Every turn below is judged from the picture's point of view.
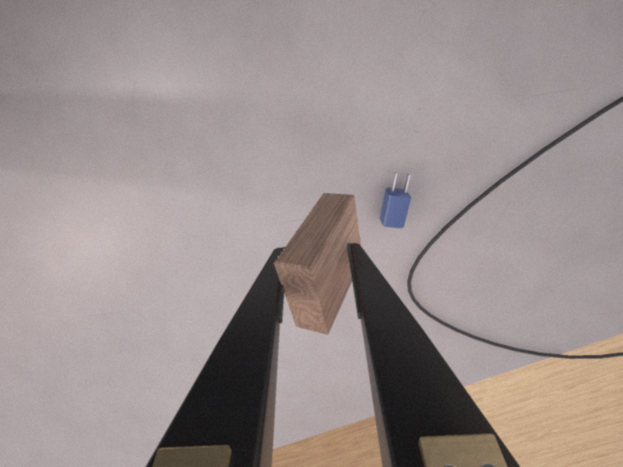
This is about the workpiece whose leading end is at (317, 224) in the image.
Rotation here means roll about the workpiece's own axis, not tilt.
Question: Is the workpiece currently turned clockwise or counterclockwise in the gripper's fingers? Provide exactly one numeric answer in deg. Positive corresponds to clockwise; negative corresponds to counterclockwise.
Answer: 25
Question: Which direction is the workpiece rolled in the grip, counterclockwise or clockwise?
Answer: clockwise
